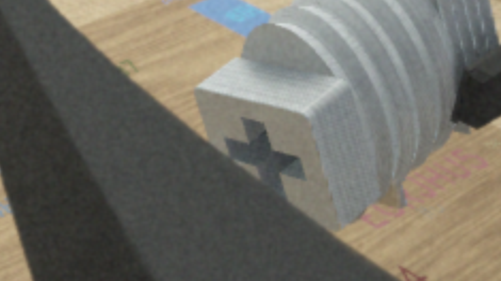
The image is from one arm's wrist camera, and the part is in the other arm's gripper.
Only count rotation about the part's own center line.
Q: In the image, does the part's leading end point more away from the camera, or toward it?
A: Toward
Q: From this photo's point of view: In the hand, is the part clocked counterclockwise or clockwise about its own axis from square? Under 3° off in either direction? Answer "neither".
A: Counterclockwise
